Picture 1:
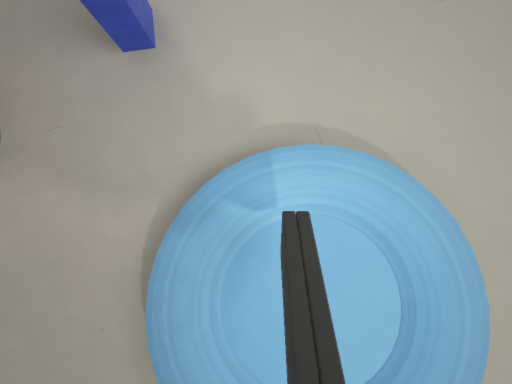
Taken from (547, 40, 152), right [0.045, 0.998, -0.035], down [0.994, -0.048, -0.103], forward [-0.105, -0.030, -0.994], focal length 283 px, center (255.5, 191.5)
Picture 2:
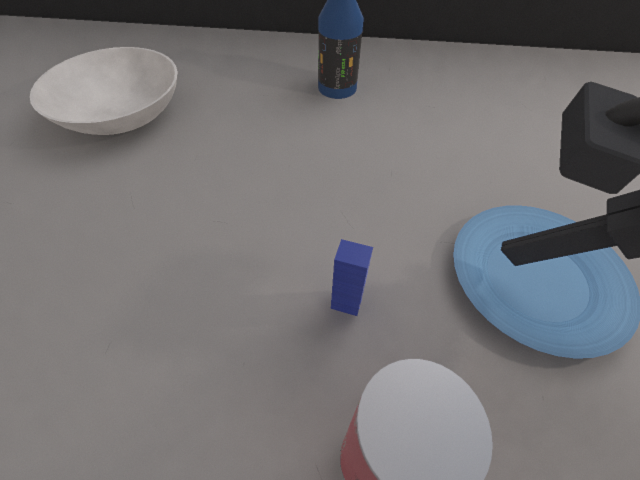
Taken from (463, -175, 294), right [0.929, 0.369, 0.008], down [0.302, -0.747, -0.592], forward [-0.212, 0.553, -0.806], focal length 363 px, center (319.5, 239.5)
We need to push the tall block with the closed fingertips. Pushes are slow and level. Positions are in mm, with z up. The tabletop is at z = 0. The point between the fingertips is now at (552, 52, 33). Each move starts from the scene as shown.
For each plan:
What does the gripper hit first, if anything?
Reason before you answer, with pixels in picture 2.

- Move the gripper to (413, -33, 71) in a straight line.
Path of the gripper's tip: (507, 254) to (325, 254)
Height above the table: 33 mm to 71 mm
After 130 mm, a finger hits the tall block at (370, 259).
Answer: The tall block

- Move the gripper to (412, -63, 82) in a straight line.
Path of the gripper's tip: (507, 254) to (307, 279)
Height above the table: 33 mm to 82 mm
After 132 mm, a finger hits the tall block at (367, 266).
Answer: The tall block
